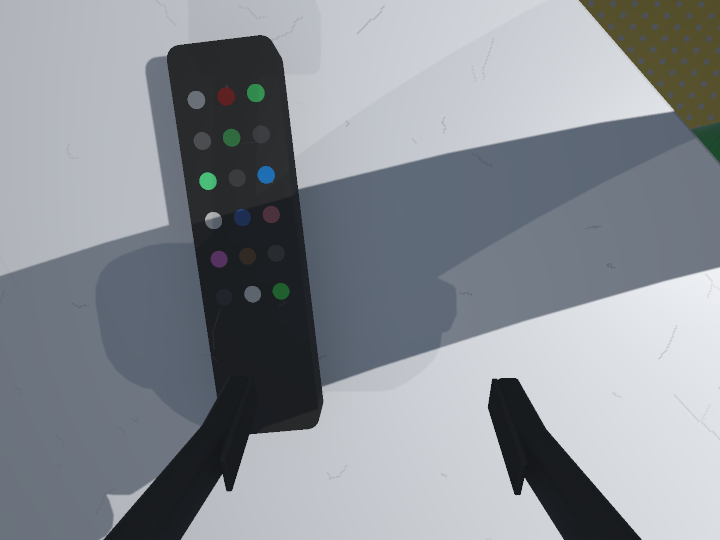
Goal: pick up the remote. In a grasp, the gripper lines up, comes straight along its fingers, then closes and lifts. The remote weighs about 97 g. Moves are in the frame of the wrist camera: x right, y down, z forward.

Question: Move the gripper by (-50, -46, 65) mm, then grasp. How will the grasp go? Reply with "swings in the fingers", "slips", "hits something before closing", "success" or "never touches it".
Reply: success

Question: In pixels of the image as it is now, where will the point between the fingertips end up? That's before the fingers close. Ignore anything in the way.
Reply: (253, 245)

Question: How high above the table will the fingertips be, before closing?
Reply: 8 mm
